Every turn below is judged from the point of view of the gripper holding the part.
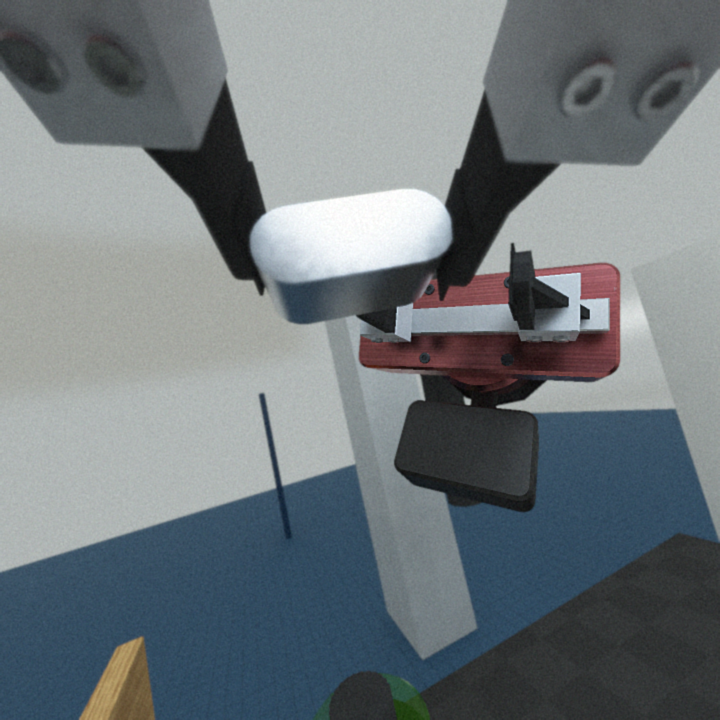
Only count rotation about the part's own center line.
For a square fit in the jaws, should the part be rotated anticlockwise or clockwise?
Clockwise
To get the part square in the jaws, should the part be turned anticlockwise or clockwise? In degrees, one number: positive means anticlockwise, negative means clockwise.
-15
